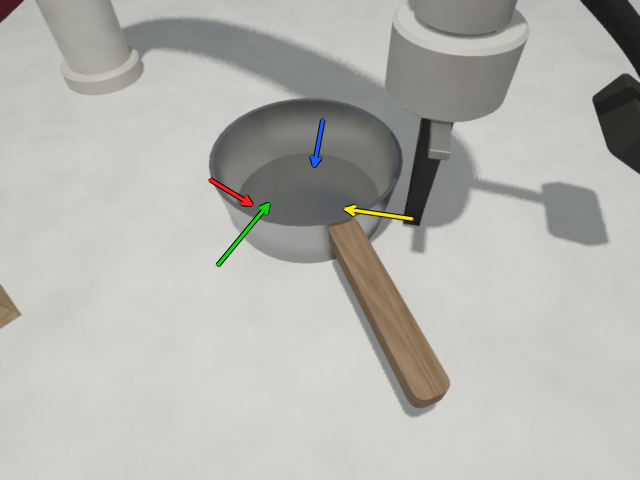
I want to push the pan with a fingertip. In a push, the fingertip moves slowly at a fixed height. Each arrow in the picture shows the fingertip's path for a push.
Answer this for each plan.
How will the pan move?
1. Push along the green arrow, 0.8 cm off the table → It slides, and turns clockwise by about 20° (seen from above).
